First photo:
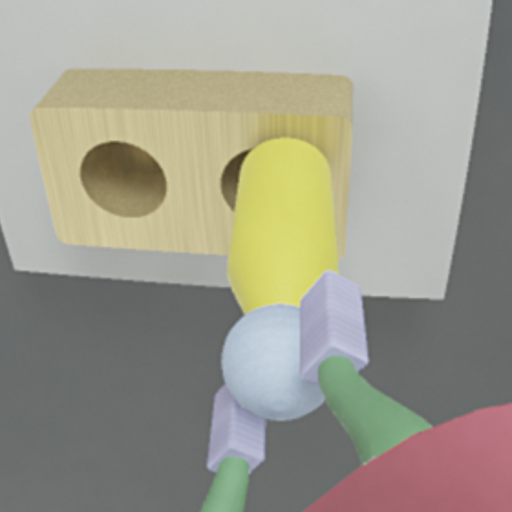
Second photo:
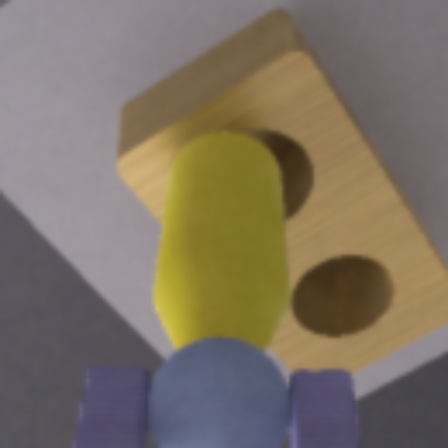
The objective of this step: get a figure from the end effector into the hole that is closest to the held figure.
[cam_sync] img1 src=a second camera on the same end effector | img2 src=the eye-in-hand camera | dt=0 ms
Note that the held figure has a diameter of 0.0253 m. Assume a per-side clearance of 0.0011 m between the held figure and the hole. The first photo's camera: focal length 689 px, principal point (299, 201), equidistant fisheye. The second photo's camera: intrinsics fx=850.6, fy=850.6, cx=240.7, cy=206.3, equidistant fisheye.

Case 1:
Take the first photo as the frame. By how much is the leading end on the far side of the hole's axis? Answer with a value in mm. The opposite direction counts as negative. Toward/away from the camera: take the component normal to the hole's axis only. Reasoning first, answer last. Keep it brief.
The first photo: leading end at (285, 177), hole at (267, 188)
The second photo: leading end at (225, 180), hole at (255, 181)
Let g be the gap along the axis, d the offset away from the first photo's camera, and s the offset to the right in the first photo
s ≈ 4.5 mm
In the first photo it looks -3.8 mm out along the axis: 0.58 g + 0.82 d - 0.02 s = -3.8
In the second photo it looks -6.6 mm across the axis (right is positive): 0.98 d - 0.2 s = -6.6
Solving: g = 1.8 mm, d = -5.8 mm
Answer: -5.8
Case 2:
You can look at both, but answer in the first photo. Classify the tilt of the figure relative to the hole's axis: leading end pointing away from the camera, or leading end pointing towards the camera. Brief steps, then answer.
Leading end at (285, 177)
50 mm back along its center line: (282, 292)
If it were straight, that would be at (264, 303)
The difference has a component of 13.2 px towards the camera
At about 3.28 px/mm, that's 13.2 / 3.28 = 4.0 mm
Its rear end leans asin(4.0 / 50) = 5° that way, so its leading end points away from the camera
Answer: Away
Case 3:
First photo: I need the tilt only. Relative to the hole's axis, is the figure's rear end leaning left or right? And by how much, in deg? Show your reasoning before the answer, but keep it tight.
Leading end at (285, 177)
50 mm back along its center line: (282, 292)
If it were straight, that would be at (264, 303)
The difference has a component of 15.5 px right
At about 4.56 px/mm, that's 15.5 / 4.56 = 3.4 mm
Its rear end leans asin(3.4 / 50) = 4° that way, so its leading end points left
Answer: 4 degrees right
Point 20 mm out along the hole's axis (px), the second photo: (266, 231)
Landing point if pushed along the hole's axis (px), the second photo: (224, 176)
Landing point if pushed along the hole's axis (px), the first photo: (286, 174)
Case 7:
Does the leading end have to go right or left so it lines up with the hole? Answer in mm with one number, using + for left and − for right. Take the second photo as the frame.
-6.7
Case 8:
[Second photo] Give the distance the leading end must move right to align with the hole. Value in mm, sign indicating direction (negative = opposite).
6.7
